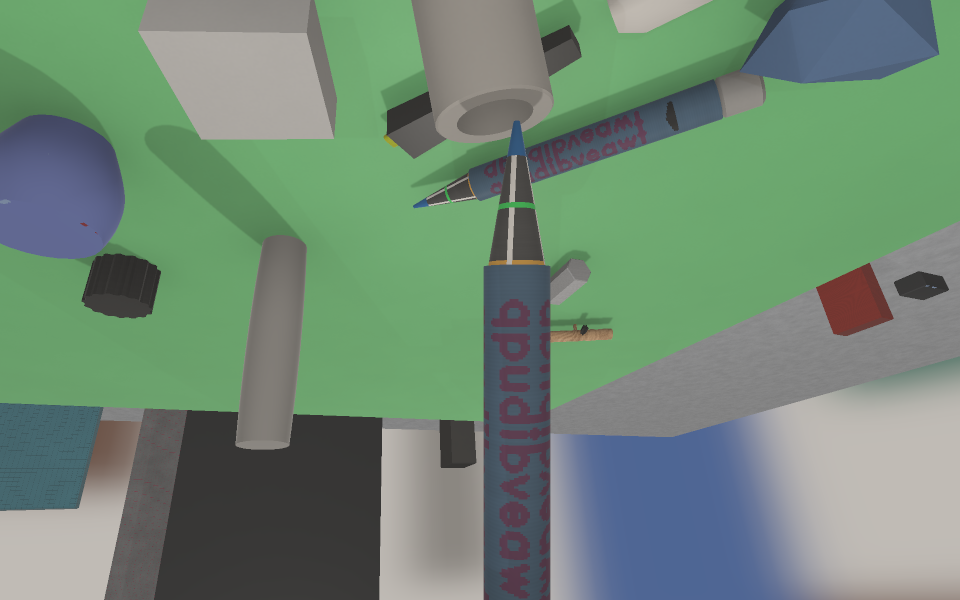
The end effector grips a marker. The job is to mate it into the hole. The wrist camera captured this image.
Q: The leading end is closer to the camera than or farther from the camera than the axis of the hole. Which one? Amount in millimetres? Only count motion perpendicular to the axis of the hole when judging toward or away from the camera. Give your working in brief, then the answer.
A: Leading end at [516, 121], hole at [495, 118]
Gap along the axis ≈ 0.3 mm
Pushed straight in, it lands at [516, 120]
Its miss has a component of 6.8 px farther from the camera
Scale that way ≈ 2.29 px/mm
Offset = 6.8 / 2.29 = 3.0 mm
Final answer: Farther, 3.0 mm
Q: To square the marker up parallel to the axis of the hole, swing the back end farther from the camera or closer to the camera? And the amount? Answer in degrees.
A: Closer, 3°
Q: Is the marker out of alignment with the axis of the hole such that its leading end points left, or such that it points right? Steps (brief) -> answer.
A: Leading end at [516, 121]
50 mm back along its center line: [516, 397]
If it were straight, that would be at [573, 396]
The difference has a component of 56.0 px left
At about 5.67 px/mm, that's 56.0 / 5.67 = 9.9 mm
Its back end leans asin(9.9 / 50) = 11° that way, so its leading end points right
Final answer: Right
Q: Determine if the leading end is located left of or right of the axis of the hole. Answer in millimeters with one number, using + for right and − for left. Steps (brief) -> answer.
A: Leading end at [516, 121], hole at [495, 118]
Gap along the axis ≈ 0.3 mm
Pushed straight in, it lands at [516, 120]
Its miss has a component of 20.7 px right
Scale that way ≈ 5.64 px/mm
Offset = 20.7 / 5.64 = 3.7 mm
Final answer: 3.7
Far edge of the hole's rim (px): [498, 133]
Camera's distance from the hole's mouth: 9.8 cm
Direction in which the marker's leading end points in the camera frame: [0.00, -1.00, 0.00]
